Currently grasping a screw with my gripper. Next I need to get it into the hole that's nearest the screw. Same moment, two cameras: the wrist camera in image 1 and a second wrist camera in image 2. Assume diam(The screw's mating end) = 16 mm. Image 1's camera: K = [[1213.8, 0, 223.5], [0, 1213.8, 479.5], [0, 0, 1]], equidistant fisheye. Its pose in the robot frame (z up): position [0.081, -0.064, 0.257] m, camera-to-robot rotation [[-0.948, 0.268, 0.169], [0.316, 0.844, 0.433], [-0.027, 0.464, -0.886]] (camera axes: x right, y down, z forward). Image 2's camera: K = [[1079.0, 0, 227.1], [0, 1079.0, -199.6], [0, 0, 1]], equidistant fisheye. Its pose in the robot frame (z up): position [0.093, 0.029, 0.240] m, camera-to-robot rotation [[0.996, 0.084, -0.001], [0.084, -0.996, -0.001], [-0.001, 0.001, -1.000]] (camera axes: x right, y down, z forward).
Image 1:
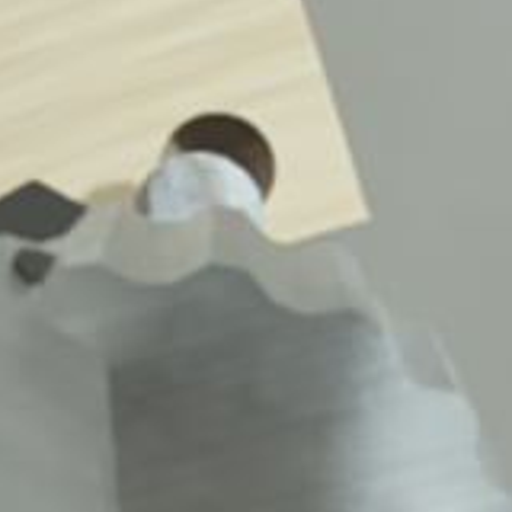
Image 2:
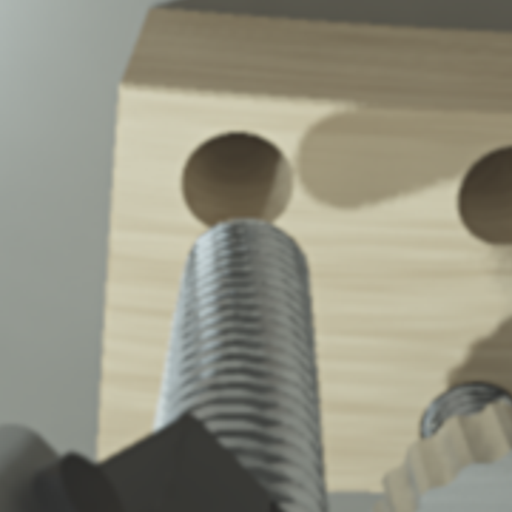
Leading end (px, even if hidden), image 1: [198, 215]
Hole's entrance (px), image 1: [217, 169]
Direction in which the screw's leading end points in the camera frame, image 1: [0.00, -0.43, 0.90]
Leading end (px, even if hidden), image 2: [246, 272]
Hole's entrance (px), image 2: [237, 183]
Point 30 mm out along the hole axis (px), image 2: [239, 266]
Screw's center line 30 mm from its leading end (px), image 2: [240, 401]
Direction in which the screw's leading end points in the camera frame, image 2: [0.04, -0.02, 1.00]
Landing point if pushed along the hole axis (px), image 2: [243, 192]
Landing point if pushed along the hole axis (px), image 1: [207, 163]

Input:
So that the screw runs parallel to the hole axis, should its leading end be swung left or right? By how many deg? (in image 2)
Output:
Left, 2.1°

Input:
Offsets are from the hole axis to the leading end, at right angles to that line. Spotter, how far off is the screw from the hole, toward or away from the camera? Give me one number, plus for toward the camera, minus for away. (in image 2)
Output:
-1.4 mm

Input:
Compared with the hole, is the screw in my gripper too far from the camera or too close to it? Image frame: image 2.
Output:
It's too far from the camera.

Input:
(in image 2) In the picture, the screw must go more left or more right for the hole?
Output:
More left
